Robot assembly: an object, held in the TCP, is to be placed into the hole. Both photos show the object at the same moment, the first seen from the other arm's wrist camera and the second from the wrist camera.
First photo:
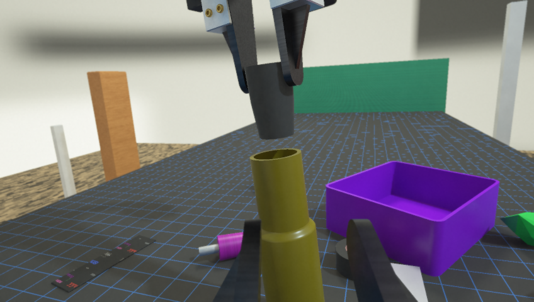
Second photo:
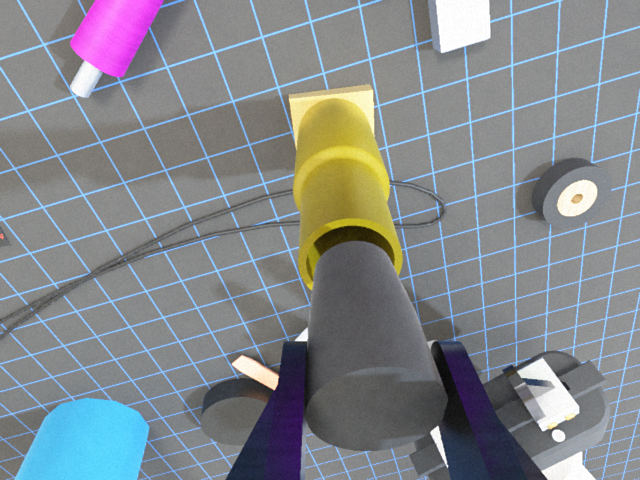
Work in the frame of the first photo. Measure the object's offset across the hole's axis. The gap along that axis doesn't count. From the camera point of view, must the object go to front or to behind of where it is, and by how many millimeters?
To front, 3 mm

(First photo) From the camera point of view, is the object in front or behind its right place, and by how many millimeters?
Behind, 3 mm

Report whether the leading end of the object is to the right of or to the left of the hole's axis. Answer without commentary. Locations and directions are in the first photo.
Right

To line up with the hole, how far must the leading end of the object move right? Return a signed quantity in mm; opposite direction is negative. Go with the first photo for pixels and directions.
-2

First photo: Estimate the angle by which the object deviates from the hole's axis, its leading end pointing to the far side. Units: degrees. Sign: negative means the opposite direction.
3

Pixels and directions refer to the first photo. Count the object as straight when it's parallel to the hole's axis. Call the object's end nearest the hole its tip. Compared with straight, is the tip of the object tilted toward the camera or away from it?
The tip is tilted 3° away from the camera.
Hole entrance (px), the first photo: x=275, y=154
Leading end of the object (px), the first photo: x=276, y=135
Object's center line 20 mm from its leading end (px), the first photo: x=272, y=99
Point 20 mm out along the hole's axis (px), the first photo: x=270, y=117
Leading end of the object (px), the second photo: x=353, y=272
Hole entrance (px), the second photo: x=350, y=263
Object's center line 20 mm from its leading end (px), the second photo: x=363, y=334
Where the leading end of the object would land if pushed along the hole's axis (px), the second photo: x=350, y=250
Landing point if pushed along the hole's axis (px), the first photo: x=279, y=152

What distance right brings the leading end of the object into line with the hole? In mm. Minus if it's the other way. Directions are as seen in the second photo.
0

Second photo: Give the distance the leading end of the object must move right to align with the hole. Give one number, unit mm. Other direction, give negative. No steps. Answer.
0
